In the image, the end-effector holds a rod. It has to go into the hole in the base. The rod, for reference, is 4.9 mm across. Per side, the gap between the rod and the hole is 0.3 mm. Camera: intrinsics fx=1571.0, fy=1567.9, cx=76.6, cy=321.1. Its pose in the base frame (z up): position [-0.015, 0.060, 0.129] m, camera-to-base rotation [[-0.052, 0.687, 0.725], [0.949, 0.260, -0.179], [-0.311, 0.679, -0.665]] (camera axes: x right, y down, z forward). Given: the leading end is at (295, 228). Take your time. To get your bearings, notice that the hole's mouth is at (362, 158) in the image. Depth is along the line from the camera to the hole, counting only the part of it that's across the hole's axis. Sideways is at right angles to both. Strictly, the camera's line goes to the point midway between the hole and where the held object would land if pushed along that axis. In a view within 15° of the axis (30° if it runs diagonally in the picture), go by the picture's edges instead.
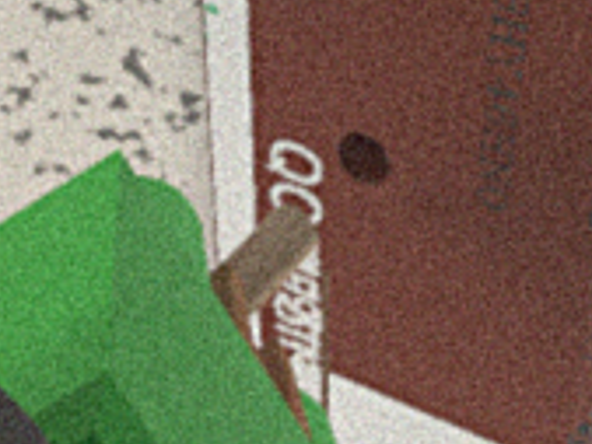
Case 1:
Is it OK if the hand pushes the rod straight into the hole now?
Yes. It's lined up and straight, so guide it straight in.
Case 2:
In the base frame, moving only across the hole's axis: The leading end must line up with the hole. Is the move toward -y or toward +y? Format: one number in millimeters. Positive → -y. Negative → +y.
0
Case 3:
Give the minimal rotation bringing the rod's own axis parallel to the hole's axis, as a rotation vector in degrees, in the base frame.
[-1, 0, 0]
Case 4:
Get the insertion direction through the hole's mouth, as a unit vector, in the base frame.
[-0.05, 0.33, -0.94]
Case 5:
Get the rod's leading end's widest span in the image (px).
57
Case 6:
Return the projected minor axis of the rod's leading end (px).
37
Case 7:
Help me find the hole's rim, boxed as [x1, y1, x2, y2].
[336, 132, 389, 183]
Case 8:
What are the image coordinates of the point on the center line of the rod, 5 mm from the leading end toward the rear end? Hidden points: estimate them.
(263, 261)
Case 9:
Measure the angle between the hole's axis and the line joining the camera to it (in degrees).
47
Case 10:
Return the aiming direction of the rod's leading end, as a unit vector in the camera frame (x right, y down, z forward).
[0.62, -0.59, 0.53]
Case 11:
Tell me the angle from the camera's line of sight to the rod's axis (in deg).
50
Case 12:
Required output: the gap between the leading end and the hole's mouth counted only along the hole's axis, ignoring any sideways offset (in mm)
11
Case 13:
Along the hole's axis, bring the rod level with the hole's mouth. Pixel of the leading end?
(362, 158)
